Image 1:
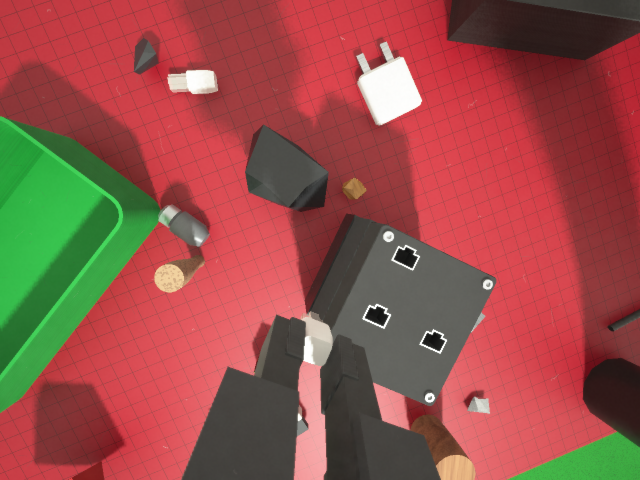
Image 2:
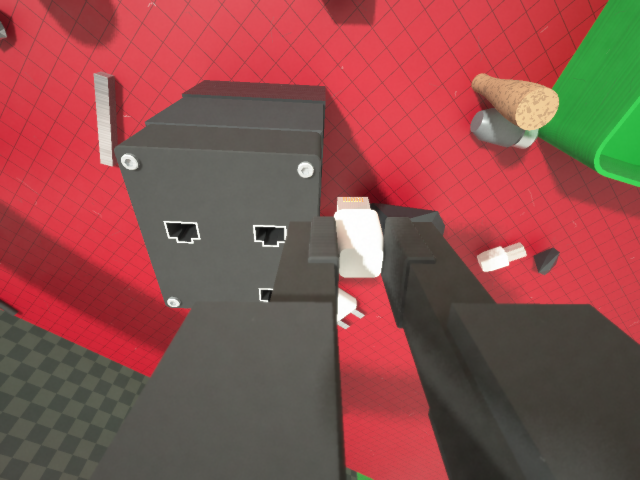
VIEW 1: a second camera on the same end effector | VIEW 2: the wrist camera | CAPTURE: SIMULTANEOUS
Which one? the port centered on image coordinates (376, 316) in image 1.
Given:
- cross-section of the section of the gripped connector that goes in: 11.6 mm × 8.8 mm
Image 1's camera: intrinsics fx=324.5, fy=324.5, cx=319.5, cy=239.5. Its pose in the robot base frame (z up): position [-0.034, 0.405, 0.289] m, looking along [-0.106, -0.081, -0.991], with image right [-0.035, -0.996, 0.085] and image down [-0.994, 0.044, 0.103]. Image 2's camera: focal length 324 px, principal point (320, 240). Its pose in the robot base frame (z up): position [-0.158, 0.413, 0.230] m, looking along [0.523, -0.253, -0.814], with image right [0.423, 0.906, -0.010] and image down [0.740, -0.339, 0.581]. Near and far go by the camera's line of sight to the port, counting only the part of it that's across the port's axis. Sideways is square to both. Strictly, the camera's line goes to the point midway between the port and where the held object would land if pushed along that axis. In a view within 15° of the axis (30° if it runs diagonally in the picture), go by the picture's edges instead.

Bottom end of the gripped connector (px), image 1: (310, 321)
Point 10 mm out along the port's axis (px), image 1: (381, 323)
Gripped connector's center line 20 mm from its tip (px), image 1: (312, 336)
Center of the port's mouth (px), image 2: (270, 234)
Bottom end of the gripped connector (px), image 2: (352, 204)
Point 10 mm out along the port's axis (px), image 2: (266, 248)
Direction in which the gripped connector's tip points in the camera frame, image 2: [0.01, -0.58, 0.81]
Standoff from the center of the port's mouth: 1.7 mm
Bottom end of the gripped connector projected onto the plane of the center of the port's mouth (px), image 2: (351, 202)
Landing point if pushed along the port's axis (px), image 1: (310, 320)
